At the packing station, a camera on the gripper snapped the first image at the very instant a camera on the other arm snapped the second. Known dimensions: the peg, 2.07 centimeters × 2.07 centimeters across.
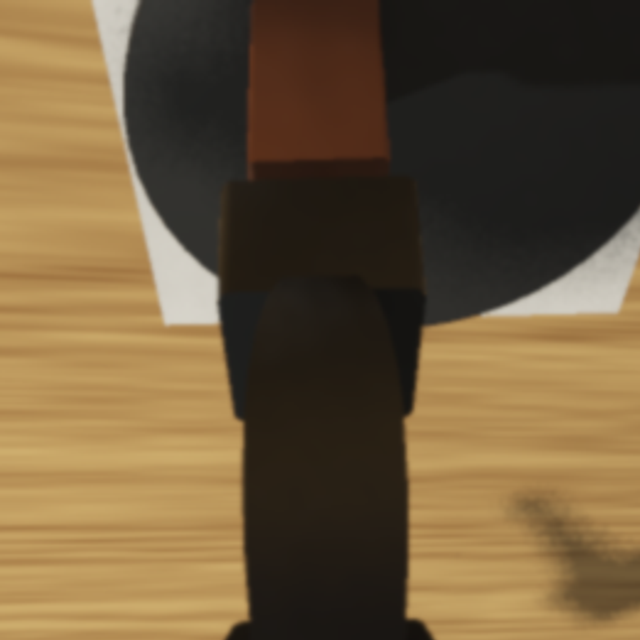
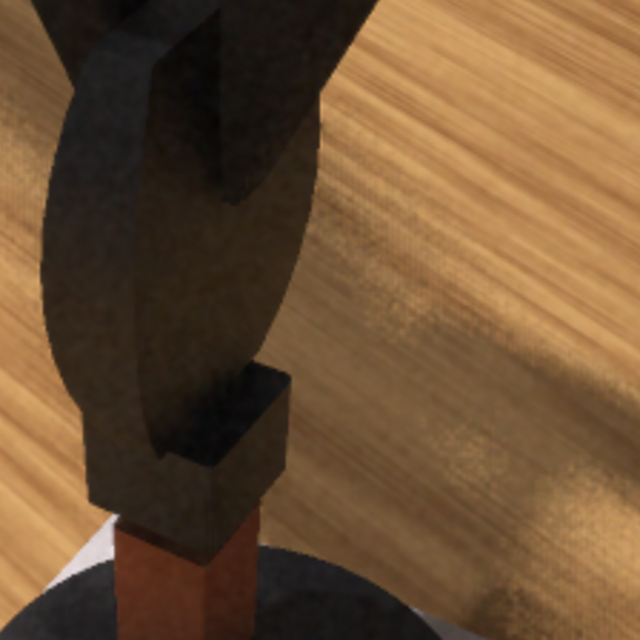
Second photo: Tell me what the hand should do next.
It's lined up and straight, so push it straight on.
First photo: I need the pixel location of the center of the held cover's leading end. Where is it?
(320, 252)
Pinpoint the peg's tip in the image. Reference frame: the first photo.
(319, 216)
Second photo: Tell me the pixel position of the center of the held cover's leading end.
(186, 483)
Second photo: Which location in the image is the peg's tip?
(186, 512)
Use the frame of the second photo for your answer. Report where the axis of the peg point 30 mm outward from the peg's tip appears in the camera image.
(186, 388)
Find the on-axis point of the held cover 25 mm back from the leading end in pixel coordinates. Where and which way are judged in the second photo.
(186, 376)
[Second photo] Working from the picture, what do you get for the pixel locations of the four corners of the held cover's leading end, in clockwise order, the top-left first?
(163, 415), (289, 465), (211, 558), (83, 502)
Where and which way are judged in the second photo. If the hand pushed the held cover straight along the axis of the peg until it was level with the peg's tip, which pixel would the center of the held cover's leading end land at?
(186, 512)
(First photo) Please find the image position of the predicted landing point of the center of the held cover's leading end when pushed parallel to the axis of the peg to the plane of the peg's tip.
(319, 216)
